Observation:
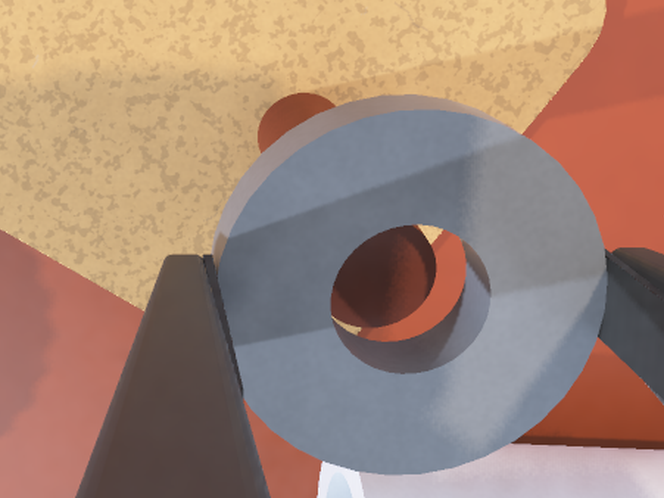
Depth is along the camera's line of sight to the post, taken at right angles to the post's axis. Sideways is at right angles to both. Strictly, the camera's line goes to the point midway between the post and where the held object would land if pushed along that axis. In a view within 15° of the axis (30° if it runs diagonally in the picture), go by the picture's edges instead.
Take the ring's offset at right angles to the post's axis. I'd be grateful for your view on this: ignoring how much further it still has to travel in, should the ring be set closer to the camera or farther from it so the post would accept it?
farther
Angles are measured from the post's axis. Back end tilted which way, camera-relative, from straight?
Toward the camera.
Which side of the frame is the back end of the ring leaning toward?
Right
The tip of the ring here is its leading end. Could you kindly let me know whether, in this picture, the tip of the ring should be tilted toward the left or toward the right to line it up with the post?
The tip should be tilted toward the right.
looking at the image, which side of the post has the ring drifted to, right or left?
right
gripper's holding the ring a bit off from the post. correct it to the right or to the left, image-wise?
to the left
